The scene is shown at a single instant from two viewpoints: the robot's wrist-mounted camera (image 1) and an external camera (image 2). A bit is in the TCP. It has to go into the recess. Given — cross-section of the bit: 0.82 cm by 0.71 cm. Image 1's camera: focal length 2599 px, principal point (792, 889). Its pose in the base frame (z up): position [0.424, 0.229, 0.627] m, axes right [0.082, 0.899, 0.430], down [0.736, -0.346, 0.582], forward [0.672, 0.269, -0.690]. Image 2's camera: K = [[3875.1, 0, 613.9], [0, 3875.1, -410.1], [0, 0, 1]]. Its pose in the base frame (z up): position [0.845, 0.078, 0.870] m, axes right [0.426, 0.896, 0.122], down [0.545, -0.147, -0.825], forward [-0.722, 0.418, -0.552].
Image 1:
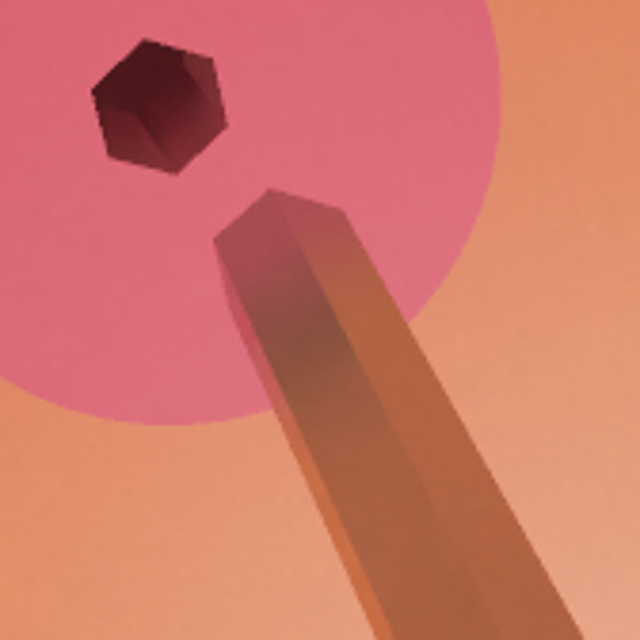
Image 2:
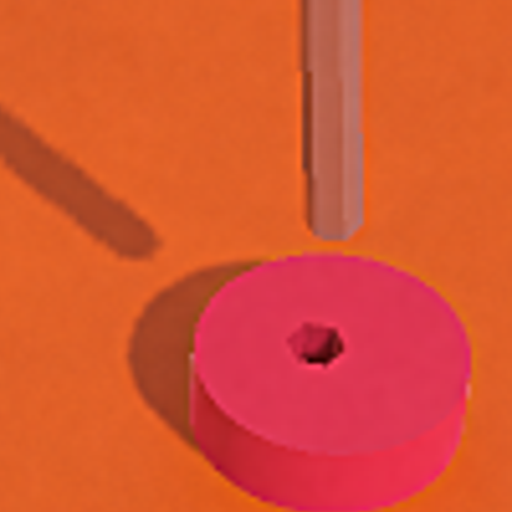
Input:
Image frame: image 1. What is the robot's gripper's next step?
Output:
Swing the bit's tail end 5° right, pivoting on its tip. Move the bit 0.8 mm left. Then push it straight in.
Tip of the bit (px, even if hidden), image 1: (283, 256)
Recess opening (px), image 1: (160, 108)
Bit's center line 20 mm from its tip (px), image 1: (367, 423)
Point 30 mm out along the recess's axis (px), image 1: (312, 327)
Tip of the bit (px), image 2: (334, 224)
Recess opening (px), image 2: (316, 344)
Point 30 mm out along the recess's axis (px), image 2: (333, 186)
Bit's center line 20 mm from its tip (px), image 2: (331, 114)
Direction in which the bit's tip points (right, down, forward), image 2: [-0.02, 0.83, 0.55]
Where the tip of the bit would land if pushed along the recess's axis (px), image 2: (321, 341)
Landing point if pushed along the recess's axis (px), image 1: (173, 99)
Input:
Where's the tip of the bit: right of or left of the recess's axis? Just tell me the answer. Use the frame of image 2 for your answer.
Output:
Right
